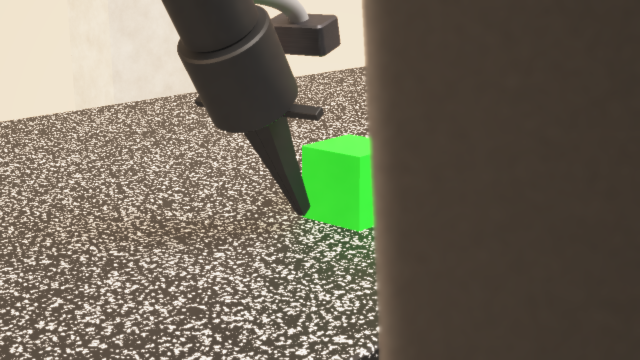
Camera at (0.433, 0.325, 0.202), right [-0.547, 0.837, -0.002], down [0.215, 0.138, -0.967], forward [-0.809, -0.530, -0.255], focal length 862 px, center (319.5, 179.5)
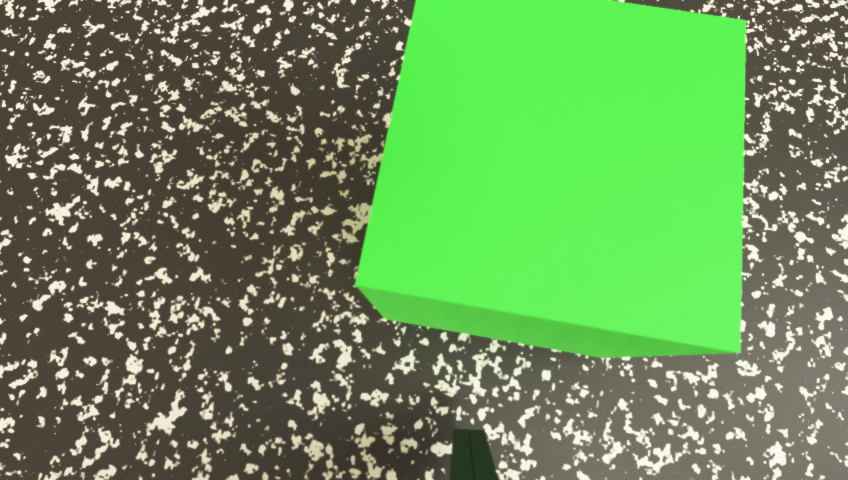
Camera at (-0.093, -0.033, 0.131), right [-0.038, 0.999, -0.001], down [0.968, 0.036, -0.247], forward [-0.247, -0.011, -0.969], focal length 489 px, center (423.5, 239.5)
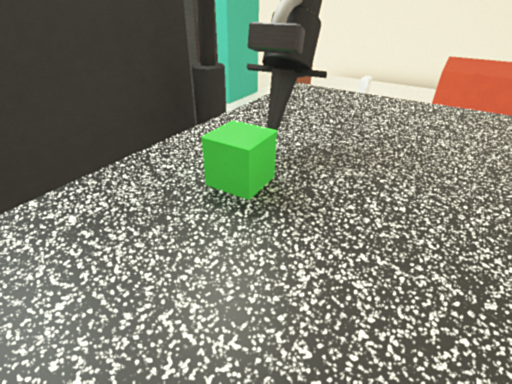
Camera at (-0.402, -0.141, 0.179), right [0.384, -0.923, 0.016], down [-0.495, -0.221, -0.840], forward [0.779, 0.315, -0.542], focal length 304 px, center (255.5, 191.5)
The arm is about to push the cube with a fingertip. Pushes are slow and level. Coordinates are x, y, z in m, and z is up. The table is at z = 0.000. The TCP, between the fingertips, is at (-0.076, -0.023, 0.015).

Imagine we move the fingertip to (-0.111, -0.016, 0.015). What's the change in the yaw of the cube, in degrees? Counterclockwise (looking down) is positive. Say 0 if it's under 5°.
0

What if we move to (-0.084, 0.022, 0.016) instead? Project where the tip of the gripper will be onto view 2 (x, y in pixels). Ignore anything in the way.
(671, 417)

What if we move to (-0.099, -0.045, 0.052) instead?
(352, 319)
